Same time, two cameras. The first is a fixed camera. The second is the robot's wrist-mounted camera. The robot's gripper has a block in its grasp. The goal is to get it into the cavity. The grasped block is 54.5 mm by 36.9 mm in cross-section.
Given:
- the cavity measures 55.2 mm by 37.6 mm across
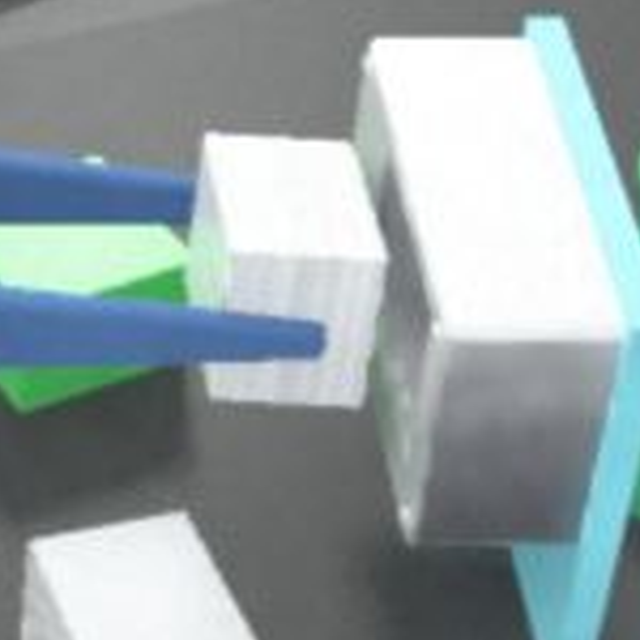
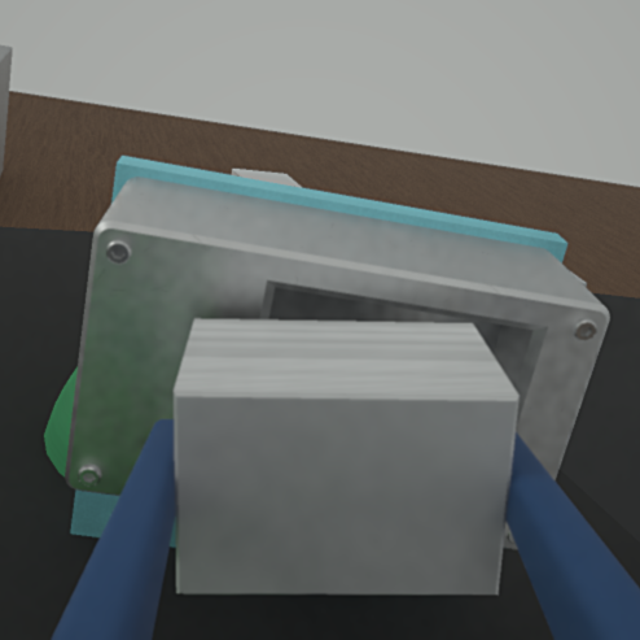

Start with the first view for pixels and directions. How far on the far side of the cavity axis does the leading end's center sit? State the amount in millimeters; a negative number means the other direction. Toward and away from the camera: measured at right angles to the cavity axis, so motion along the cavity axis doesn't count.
10.5

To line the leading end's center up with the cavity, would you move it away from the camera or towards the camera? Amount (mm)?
10.5 mm towards

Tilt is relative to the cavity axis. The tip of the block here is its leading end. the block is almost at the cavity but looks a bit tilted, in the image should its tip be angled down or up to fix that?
its tip should be angled up.

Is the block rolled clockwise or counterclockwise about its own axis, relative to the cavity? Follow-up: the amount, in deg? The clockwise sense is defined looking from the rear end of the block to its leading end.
9.3° counterclockwise

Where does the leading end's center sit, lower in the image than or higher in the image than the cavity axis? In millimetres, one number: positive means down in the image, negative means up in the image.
-6.9

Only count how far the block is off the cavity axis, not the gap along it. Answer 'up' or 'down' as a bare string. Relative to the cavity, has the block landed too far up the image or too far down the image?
up

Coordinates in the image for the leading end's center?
(356, 272)

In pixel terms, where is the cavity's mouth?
(397, 303)

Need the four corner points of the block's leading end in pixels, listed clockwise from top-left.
(351, 146), (388, 260), (362, 403), (328, 283)

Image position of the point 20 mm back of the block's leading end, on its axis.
(267, 267)

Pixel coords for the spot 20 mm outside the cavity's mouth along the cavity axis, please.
(306, 304)

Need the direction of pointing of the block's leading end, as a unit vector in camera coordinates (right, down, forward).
[1.00, 0.06, 0.03]

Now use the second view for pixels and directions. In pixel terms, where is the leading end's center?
(330, 406)

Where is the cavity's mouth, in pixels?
(387, 393)

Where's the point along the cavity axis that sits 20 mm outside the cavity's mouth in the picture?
(402, 445)

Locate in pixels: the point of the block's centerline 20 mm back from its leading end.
(337, 456)

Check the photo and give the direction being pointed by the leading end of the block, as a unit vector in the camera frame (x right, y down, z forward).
[-0.03, -0.27, 0.96]

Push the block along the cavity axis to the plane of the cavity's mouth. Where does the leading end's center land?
(328, 389)

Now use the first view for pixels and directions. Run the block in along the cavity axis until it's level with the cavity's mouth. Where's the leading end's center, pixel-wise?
(387, 272)
